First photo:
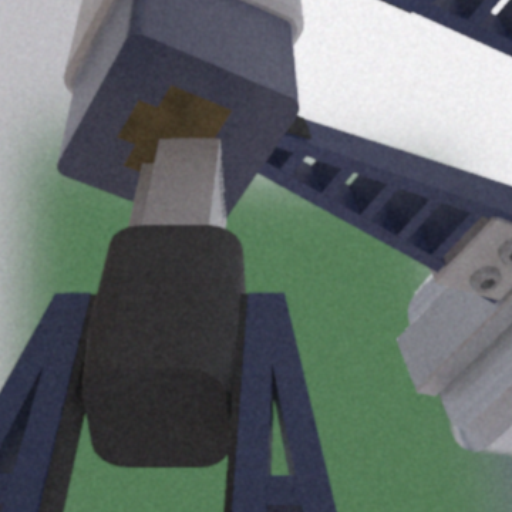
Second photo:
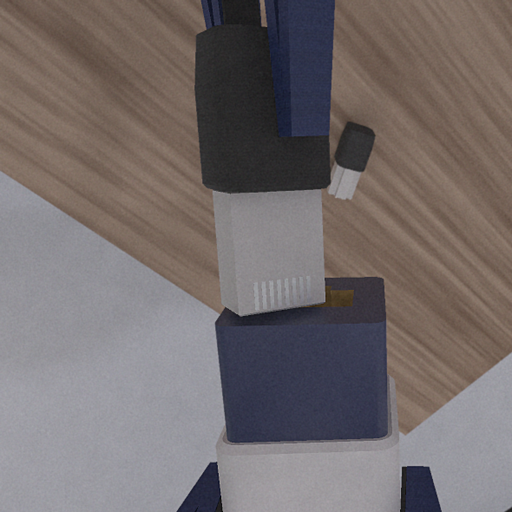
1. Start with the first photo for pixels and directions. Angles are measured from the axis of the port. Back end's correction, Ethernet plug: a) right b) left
a

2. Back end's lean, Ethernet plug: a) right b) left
b

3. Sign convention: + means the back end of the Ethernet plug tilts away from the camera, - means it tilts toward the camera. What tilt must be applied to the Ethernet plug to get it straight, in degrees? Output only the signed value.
+2

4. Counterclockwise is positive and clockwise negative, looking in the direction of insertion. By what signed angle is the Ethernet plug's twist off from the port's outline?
+31°

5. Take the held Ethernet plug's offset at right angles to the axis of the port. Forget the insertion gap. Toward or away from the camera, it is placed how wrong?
Too far away from the camera

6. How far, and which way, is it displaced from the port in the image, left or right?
2 mm right
